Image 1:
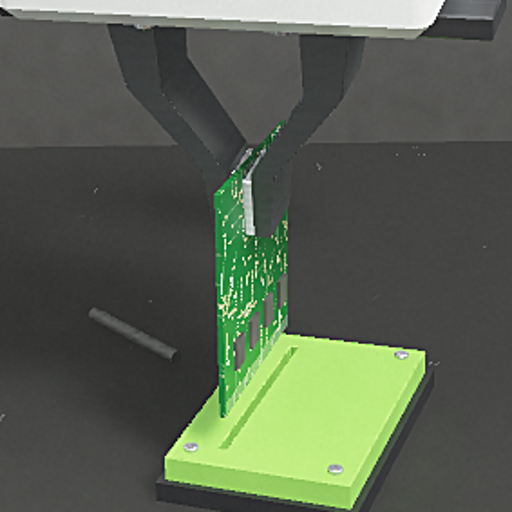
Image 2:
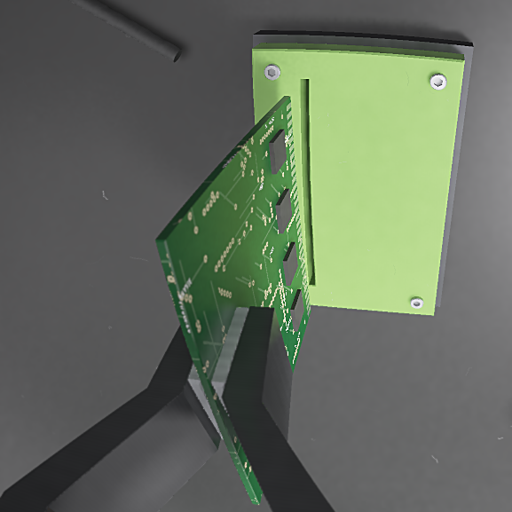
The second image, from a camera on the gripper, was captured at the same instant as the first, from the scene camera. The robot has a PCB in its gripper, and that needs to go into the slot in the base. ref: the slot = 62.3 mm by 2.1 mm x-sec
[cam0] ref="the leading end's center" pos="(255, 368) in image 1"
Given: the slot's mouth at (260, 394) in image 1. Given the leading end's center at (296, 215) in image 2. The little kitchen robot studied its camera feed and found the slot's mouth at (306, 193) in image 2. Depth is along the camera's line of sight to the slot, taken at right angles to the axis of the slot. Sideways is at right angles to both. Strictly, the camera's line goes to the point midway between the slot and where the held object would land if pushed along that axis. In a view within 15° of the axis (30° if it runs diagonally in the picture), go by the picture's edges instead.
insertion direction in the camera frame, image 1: [0.06, 0.92, 0.39]
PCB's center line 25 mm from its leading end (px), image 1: (254, 285)
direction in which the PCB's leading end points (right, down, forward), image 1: [0.04, 0.93, 0.36]
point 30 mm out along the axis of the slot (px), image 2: (276, 260)
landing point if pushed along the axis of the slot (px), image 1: (256, 396)
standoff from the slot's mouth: 9 mm
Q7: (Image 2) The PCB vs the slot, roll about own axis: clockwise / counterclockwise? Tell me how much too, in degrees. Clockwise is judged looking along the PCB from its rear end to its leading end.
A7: counterclockwise, 3 degrees
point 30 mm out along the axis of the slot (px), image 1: (256, 297)
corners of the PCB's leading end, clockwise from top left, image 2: (284, 100), (291, 99), (310, 308), (305, 307)
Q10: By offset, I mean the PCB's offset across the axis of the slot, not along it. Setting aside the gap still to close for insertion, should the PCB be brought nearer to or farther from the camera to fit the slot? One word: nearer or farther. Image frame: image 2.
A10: nearer
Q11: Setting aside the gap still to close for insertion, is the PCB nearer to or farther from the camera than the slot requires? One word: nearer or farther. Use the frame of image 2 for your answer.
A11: farther
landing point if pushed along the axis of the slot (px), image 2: (304, 198)
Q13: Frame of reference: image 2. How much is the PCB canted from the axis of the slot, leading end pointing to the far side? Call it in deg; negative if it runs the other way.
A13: 2
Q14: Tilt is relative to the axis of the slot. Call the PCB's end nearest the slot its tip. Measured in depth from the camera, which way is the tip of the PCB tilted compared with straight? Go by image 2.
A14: Away from the camera
